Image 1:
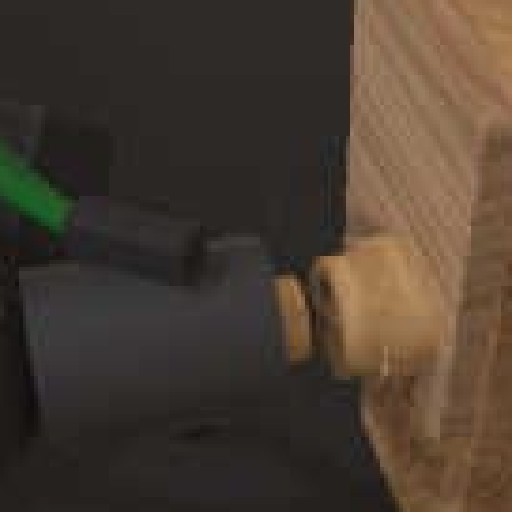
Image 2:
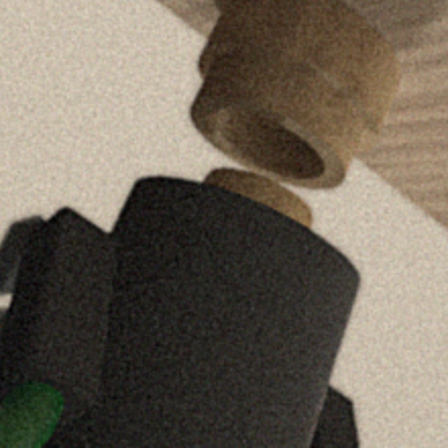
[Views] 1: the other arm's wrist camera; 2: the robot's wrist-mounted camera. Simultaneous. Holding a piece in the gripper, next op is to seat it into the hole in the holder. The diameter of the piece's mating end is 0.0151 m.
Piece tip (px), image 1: (299, 318)
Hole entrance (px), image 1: (328, 320)
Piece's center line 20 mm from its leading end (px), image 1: (184, 338)
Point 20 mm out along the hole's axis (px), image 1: (217, 342)
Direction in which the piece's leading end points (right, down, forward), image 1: [0.94, -0.16, 0.29]
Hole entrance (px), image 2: (265, 145)
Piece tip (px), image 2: (260, 194)
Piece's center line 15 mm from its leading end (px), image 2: (214, 308)
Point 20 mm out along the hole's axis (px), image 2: (198, 291)
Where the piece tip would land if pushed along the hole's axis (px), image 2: (277, 157)
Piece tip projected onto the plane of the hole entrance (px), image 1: (329, 311)
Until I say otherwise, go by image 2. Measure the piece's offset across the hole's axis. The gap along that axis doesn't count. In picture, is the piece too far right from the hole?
Yes
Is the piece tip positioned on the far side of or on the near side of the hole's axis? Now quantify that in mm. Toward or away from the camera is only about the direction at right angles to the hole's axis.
2.1 mm to the far side
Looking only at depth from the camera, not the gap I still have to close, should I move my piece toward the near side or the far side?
Toward the near side.
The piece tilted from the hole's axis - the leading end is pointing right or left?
Left
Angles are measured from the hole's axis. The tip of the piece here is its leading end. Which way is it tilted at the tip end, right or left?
left
